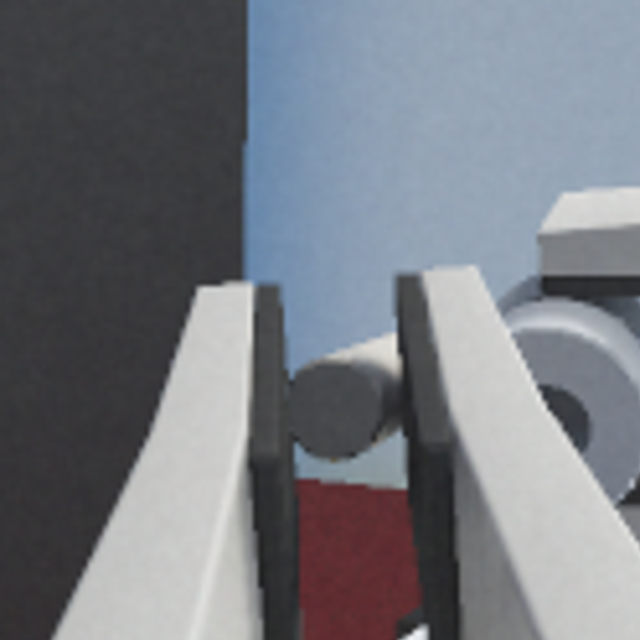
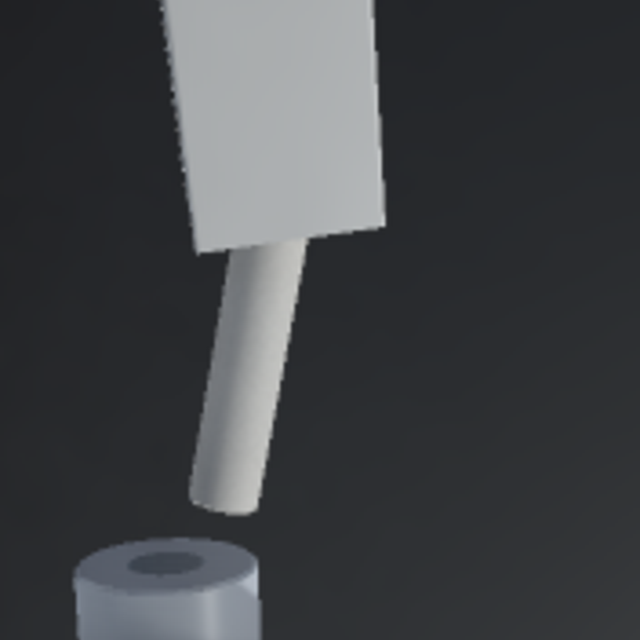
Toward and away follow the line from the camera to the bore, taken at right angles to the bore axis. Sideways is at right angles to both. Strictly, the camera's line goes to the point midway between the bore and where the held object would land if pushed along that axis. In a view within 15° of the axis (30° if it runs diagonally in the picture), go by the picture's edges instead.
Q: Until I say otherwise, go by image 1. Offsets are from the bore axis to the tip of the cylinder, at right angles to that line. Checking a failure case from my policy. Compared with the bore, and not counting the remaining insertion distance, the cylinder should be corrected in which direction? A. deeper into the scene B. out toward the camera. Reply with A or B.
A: A

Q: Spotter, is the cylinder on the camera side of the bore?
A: Yes

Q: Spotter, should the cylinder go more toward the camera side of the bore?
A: No

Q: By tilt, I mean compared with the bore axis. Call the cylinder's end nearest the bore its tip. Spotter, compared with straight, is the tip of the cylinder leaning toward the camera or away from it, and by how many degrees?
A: Away from the camera, 11°

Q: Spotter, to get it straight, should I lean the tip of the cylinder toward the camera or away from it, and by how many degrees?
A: Toward the camera, 11°

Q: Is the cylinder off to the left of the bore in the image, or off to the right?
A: It's off to the left.
